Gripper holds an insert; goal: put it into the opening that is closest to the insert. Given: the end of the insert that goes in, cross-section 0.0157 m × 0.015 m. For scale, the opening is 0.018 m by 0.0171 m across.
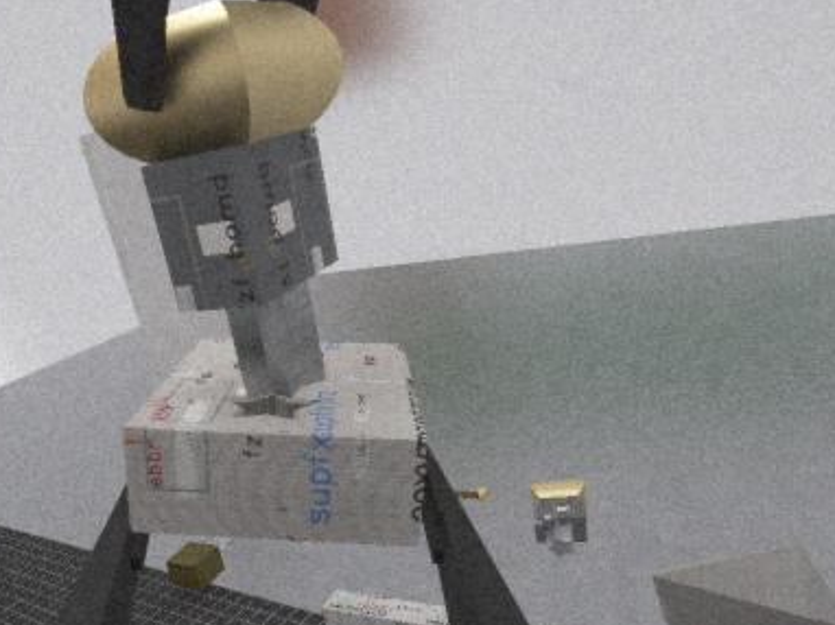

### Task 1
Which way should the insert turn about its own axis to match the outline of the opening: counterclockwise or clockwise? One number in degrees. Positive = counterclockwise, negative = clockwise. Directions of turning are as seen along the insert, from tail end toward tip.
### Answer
23.9
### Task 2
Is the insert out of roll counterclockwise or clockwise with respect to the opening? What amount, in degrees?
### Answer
Clockwise, 23.9°
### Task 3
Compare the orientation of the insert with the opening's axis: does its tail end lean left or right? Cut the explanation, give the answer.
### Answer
Left
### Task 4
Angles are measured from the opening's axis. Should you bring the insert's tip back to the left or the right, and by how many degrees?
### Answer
The left, 12.3°
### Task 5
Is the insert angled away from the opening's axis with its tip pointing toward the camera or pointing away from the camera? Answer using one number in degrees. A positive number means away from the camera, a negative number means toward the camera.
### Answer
2.7
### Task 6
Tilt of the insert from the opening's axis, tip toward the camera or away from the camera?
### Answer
Away
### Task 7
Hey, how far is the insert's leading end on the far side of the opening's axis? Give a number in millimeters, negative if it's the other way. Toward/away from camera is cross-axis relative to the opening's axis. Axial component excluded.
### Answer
-0.6
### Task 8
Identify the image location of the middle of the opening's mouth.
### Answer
(270, 404)
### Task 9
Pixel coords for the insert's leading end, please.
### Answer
(285, 385)
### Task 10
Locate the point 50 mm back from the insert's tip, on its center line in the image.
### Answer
(224, 110)
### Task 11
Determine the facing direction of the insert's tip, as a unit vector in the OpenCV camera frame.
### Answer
[0.20, 0.89, 0.40]
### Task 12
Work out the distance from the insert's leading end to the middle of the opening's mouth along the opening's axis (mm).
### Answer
4.1 mm
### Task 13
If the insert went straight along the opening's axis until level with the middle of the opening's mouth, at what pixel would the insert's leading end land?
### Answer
(285, 405)
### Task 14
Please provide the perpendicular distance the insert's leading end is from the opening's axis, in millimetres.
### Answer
3.1 mm
